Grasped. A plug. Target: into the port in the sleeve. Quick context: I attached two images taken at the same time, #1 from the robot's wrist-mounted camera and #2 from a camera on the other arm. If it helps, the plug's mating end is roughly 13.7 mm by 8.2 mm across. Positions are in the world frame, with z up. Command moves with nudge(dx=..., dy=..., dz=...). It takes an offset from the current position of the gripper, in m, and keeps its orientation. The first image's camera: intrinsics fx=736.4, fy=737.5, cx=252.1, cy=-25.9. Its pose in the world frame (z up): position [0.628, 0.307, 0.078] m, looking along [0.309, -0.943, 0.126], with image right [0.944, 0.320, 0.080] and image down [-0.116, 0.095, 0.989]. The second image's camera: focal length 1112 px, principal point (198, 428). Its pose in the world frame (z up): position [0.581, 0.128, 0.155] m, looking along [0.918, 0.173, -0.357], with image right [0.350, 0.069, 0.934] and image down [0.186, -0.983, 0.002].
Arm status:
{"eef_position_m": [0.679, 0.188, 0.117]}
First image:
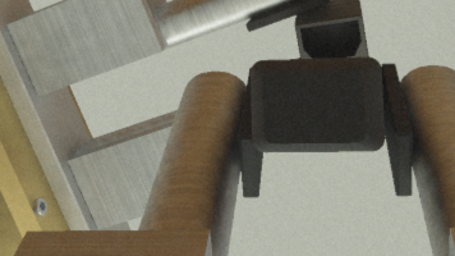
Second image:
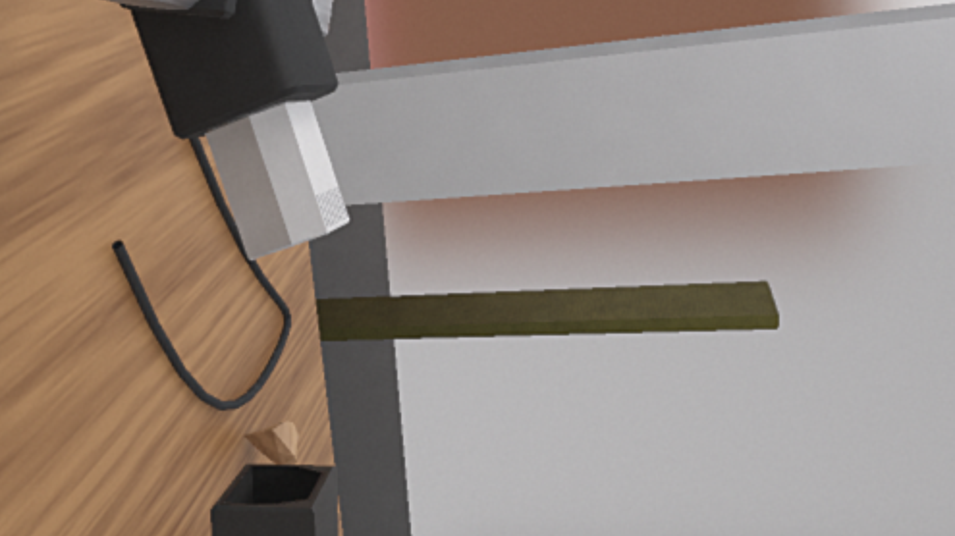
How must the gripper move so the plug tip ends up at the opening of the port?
nudge(dx=0.011, dy=-0.025, dz=-0.005)
